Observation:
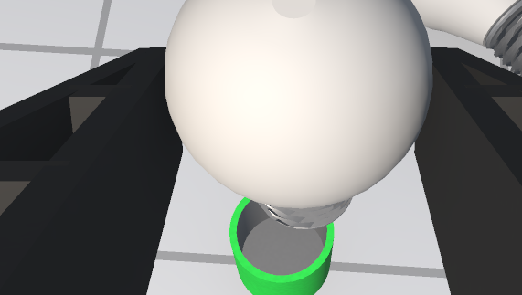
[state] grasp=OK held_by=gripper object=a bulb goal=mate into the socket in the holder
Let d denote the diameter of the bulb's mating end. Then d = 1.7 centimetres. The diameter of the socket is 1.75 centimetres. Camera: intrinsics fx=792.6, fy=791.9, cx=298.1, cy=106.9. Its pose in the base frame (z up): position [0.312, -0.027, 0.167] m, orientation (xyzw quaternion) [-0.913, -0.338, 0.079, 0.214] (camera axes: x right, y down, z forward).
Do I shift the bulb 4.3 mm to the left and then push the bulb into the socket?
Yes. It's already straight, so go ahead.

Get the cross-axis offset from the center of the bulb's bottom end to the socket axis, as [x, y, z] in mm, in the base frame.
[-3.2, -2.9, 0.0]

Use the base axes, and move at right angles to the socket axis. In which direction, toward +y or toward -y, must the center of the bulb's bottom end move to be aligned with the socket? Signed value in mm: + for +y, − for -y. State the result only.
-2.9

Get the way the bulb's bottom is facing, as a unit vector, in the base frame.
[0.02, 0.02, -1.00]

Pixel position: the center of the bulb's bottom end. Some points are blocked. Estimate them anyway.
(305, 182)

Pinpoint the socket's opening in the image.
(281, 230)

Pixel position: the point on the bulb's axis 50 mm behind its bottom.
(294, 15)

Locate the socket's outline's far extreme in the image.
(281, 188)

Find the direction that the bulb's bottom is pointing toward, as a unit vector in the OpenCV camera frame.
[0.03, 0.45, 0.89]

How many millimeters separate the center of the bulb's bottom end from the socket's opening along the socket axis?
25.4 mm

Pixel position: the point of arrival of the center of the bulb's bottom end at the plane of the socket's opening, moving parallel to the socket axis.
(304, 230)

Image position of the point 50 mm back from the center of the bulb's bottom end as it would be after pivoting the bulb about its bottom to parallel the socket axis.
(308, 16)

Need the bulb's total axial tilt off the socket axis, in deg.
1.7°
